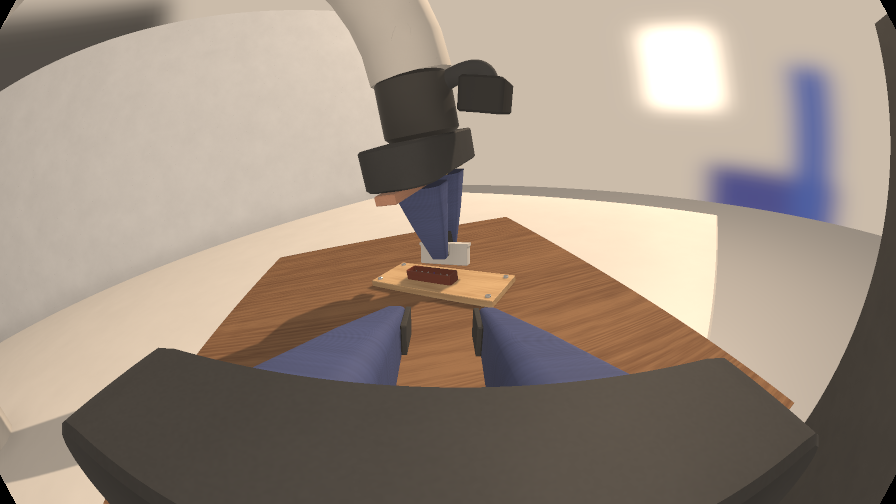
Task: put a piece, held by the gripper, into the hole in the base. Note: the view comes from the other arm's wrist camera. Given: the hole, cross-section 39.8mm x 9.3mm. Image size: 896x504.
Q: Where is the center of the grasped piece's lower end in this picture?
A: (445, 263)
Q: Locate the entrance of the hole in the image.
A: (430, 270)
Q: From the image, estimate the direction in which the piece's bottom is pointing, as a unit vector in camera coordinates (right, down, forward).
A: [0.02, 0.99, 0.17]
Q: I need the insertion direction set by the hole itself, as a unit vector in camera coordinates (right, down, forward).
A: [0.13, 0.94, 0.32]
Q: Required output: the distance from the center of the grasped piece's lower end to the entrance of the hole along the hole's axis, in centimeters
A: 0.32
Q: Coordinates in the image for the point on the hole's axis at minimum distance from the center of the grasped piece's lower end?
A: (430, 266)
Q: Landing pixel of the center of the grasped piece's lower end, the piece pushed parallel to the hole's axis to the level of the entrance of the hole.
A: (445, 267)
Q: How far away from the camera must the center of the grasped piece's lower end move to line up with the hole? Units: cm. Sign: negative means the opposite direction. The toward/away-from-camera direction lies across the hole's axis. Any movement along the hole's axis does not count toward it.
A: -0.26
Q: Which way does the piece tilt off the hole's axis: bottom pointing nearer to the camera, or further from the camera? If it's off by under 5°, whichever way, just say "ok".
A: Nearer
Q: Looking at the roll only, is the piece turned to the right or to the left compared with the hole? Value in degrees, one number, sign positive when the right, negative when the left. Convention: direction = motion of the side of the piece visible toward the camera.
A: 12
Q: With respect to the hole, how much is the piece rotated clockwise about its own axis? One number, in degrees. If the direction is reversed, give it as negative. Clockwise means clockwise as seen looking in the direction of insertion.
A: -12
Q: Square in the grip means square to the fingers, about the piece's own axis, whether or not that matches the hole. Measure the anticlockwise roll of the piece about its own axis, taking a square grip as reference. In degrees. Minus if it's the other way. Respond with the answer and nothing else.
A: -1
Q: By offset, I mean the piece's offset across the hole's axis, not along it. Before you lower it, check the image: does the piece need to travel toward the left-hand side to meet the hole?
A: Yes
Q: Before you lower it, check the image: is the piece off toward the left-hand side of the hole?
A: No
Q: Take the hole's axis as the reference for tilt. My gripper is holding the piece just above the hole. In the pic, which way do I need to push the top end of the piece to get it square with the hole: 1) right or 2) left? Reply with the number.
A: 2
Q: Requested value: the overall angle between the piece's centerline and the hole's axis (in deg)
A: 11
